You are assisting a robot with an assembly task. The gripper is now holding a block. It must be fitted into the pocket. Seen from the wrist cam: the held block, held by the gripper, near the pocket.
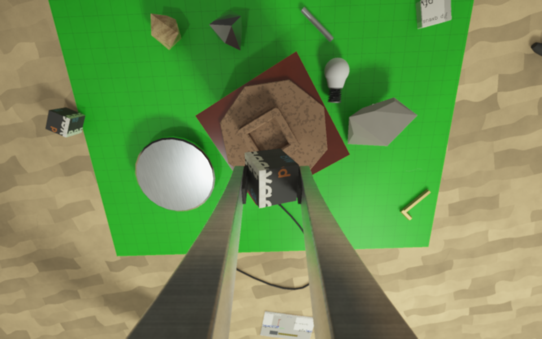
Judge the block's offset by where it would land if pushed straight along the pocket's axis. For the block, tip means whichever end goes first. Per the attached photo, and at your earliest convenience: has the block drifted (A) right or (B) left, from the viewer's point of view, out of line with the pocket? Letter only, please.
B
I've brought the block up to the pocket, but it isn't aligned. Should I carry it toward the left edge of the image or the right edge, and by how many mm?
The right edge, 3.5 mm
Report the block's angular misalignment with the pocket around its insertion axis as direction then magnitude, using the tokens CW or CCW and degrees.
CW 31
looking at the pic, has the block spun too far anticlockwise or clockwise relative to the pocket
clockwise
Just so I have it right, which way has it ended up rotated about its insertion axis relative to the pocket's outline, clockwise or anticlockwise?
Clockwise
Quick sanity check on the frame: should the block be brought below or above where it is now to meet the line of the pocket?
Above
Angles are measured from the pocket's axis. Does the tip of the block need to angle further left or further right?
Further right
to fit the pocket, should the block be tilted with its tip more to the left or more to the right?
right
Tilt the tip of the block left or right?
Right
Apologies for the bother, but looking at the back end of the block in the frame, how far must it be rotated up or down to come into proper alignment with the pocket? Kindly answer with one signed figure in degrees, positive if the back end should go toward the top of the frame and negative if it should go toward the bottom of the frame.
+6°
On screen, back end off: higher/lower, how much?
Lower, 6°
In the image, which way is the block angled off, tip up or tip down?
Tip up
